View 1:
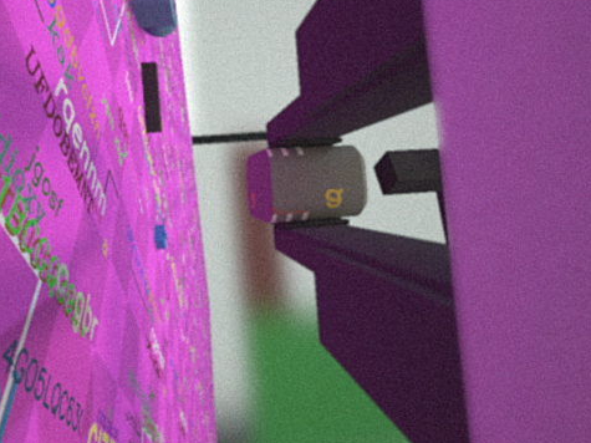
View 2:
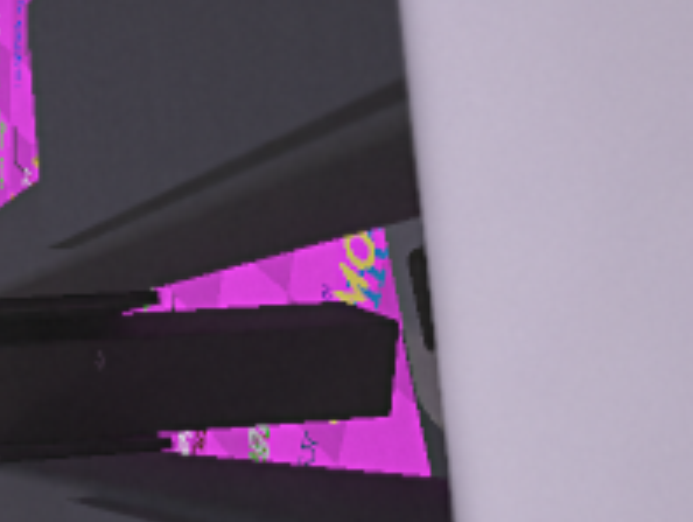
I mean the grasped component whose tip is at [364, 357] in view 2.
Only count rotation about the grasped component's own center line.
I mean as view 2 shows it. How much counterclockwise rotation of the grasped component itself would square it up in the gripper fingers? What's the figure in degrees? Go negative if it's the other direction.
18
